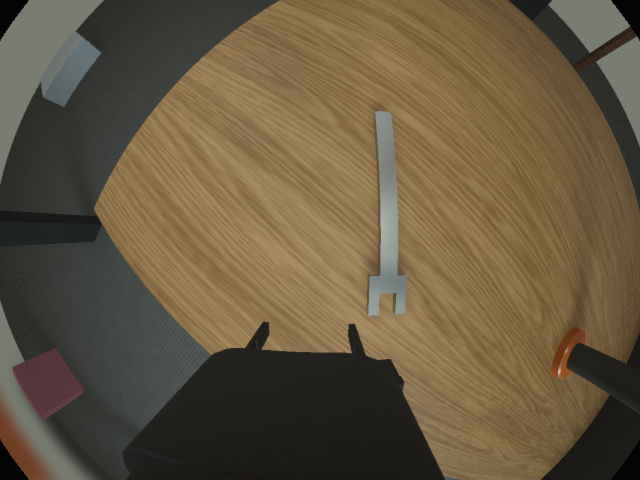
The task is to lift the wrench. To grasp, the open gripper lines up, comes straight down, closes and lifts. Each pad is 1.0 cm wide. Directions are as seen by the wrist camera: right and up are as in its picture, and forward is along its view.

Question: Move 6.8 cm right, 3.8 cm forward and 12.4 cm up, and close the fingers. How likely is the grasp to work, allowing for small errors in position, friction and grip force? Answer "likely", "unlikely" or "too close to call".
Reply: likely

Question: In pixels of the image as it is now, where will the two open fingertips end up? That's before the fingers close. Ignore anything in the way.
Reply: [355, 170] and [416, 174]

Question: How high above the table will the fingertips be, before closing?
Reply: 0.6 cm

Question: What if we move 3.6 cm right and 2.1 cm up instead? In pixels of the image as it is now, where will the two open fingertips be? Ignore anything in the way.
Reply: [318, 301] and [397, 299]

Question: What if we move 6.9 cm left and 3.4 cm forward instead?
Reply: [205, 309] and [263, 314]

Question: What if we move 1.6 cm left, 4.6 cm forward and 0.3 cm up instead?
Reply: [262, 306] and [324, 308]

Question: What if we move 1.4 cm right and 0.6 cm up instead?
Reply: [287, 321] and [367, 321]
